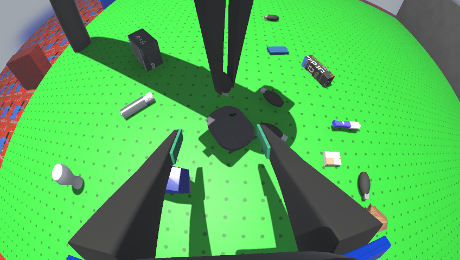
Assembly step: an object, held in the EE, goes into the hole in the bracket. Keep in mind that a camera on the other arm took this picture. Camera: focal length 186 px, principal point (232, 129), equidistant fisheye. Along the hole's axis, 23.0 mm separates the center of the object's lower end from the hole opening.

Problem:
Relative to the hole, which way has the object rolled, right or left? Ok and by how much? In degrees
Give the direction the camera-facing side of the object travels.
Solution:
Unclear from this view: probably between 5° left and 48° right. I'd look again from closer, or from another side.

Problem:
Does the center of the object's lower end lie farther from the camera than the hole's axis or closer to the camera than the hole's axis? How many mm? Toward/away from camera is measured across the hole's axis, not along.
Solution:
farther, 14.6 mm

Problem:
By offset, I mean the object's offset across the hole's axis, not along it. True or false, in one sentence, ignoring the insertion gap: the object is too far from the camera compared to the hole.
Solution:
True, it is too far from the camera.

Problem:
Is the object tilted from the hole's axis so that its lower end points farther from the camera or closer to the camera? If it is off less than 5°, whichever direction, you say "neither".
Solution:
farther

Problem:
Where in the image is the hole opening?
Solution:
(233, 115)

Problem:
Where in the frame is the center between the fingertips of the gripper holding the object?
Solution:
(224, 89)

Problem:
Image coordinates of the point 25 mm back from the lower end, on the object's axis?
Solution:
(223, 80)

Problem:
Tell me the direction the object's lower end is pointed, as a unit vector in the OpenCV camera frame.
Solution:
[0.11, 0.39, 0.91]

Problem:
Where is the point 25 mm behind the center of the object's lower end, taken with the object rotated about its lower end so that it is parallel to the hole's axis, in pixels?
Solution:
(227, 78)

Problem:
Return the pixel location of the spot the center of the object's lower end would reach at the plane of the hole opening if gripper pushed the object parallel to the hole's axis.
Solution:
(226, 105)
